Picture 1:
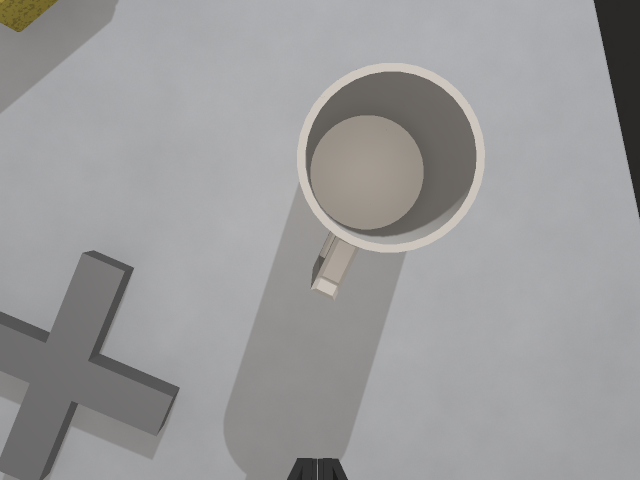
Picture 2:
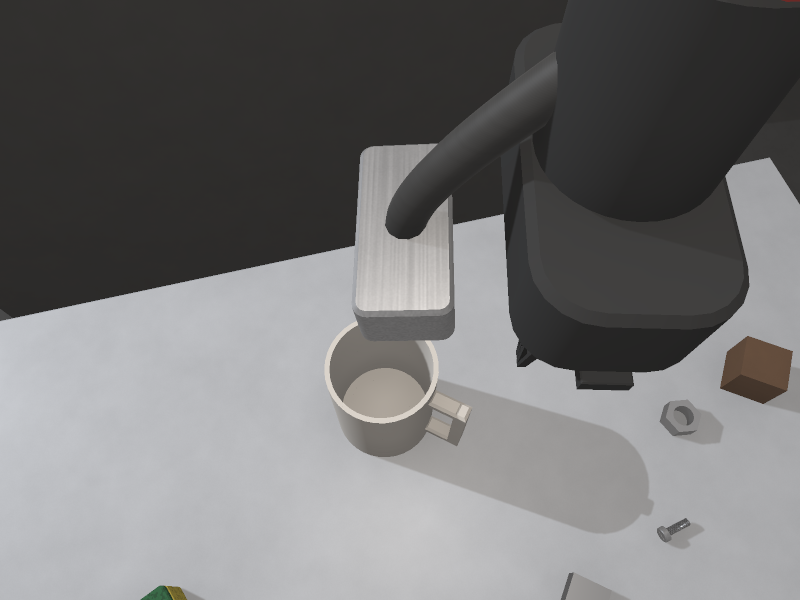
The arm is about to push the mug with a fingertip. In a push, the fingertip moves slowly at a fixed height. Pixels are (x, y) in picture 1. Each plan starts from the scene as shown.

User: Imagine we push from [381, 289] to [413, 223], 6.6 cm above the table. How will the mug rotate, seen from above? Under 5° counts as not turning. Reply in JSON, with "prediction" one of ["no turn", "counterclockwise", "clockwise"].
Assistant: {"prediction": "counterclockwise"}

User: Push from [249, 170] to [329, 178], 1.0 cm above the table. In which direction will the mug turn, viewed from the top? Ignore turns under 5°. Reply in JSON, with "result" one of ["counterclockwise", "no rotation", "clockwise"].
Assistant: {"result": "no rotation"}

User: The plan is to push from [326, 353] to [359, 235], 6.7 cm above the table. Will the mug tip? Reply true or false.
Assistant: false

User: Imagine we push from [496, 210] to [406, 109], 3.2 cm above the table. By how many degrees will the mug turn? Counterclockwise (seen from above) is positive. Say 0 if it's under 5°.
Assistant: 44

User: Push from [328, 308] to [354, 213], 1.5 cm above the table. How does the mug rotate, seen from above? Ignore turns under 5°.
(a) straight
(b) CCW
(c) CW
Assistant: a
